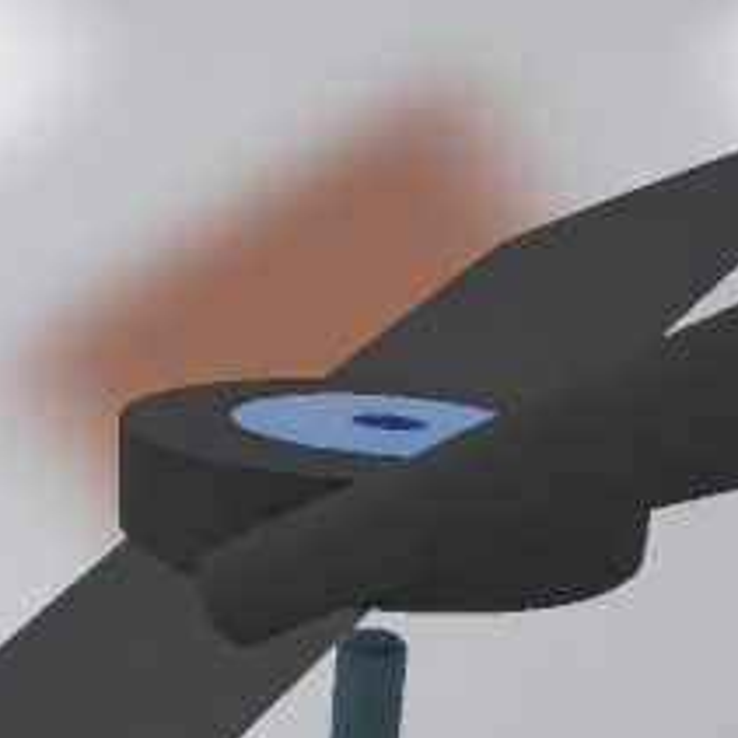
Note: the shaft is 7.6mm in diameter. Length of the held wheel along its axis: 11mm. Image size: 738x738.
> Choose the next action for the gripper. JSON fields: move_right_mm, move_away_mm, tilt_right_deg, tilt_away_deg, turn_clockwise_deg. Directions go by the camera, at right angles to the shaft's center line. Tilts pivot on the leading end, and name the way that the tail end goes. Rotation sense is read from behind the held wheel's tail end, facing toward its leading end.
{"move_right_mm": 0.0, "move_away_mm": 0.0, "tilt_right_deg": 0, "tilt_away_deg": 0, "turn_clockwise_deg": 0}
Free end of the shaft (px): [372, 636]
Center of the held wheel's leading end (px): [381, 528]
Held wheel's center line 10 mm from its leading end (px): [388, 432]
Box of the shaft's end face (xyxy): [346, 627, 399, 645]
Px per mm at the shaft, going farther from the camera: 3.3
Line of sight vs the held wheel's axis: 75°
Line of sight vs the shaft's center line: 70°
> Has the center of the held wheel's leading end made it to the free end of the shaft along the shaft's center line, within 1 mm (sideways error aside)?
No
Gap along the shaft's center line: 12 mm
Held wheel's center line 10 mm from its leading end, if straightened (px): [388, 432]
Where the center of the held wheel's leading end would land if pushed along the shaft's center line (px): [372, 636]
